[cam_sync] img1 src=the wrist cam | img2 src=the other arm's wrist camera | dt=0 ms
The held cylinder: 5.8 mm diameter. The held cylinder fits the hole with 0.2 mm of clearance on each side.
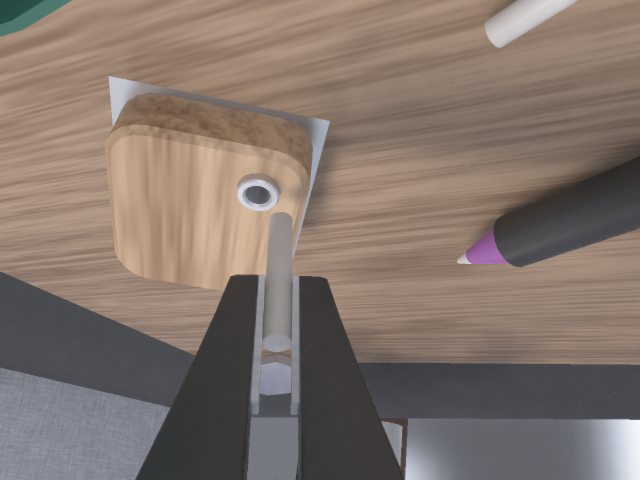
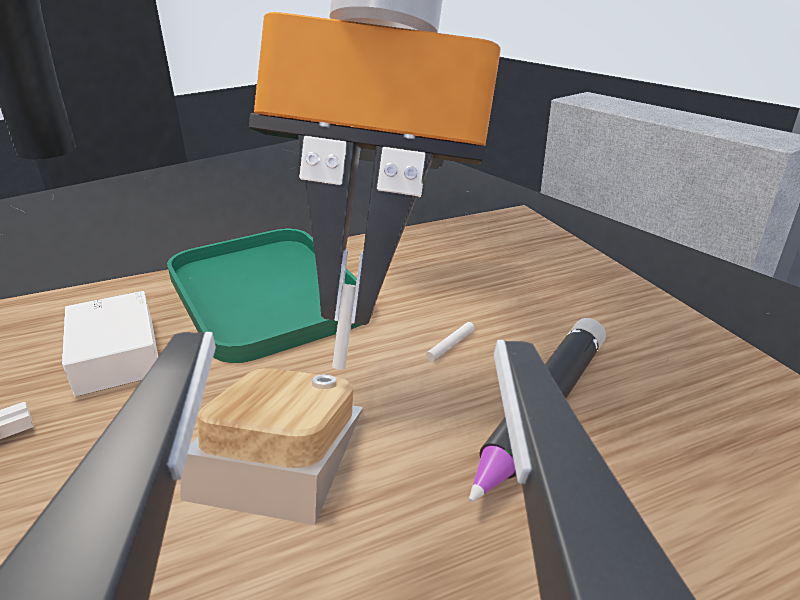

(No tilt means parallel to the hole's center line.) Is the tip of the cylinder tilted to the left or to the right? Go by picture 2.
The tip is tilted to the left.

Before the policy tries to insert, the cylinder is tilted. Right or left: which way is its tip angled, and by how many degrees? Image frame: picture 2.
Left, 5 degrees

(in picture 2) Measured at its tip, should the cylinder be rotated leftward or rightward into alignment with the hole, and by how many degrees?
Rightward, 5°

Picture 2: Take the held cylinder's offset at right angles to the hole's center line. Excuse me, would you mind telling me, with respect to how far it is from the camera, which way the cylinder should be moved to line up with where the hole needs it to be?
Farther from the camera

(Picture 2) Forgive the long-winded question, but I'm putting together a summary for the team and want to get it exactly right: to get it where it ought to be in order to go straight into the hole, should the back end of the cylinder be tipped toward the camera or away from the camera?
Toward

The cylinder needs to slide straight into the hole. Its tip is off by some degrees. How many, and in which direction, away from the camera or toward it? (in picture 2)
4 degrees, toward the camera.

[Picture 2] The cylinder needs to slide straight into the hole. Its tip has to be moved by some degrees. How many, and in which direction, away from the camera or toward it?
4 degrees, away from the camera.

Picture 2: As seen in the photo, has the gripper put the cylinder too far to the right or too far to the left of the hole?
It has put it too far to the right.
